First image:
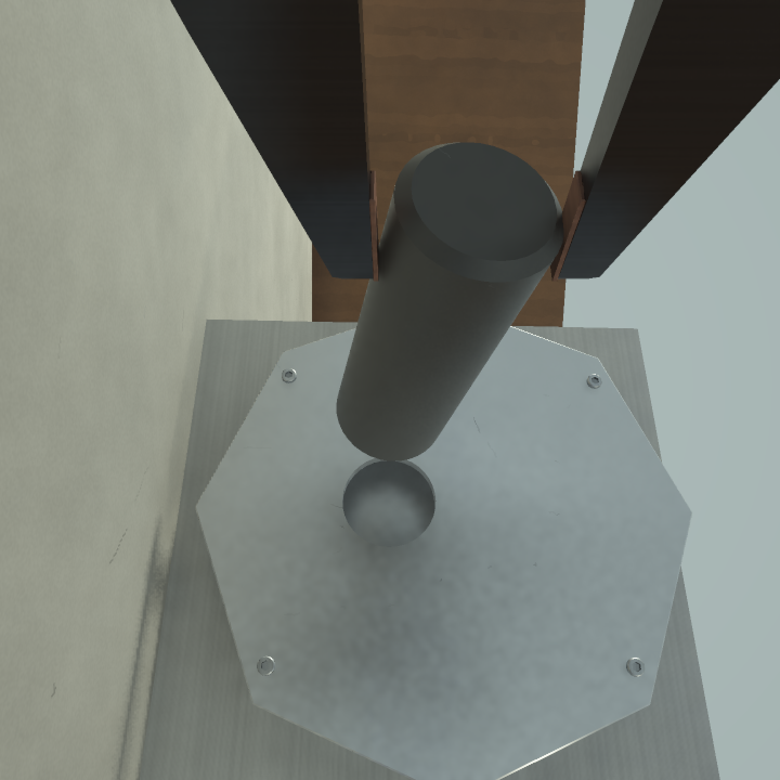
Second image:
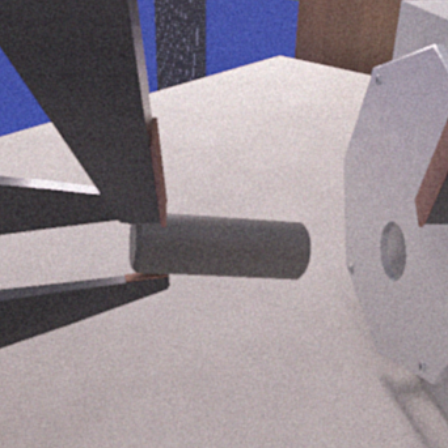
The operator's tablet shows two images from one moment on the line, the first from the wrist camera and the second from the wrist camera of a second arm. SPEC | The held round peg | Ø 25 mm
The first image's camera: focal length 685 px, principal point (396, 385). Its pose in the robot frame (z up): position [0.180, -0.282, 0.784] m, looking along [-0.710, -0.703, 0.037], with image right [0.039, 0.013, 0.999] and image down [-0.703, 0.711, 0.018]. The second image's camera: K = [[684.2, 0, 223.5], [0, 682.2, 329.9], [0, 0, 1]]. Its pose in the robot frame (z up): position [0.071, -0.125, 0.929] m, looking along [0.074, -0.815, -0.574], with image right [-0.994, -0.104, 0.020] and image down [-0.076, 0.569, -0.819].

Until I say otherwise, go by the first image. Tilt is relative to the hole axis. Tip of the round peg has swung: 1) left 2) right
1
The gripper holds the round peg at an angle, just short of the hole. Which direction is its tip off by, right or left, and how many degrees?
Left, 8.7 degrees
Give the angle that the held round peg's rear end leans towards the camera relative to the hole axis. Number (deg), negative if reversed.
-0.9
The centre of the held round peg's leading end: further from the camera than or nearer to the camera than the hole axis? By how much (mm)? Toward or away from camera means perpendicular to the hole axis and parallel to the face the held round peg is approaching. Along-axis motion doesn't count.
further, 9.1 mm
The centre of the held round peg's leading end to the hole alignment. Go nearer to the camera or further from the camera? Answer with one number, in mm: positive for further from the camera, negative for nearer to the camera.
-9.1
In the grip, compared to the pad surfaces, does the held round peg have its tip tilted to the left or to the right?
left
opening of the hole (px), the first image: (389, 500)
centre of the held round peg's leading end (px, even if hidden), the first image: (388, 413)
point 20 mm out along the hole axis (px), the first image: (391, 476)
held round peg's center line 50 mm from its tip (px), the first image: (443, 292)
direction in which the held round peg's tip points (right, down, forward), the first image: [-0.19, 0.44, 0.88]
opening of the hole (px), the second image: (392, 251)
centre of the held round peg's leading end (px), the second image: (301, 251)
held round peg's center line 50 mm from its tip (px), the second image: (188, 244)
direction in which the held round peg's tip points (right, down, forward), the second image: [0.96, 0.02, 0.27]
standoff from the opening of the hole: 37.8 mm
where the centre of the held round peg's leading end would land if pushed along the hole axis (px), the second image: (383, 244)
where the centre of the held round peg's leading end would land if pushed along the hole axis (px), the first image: (384, 468)
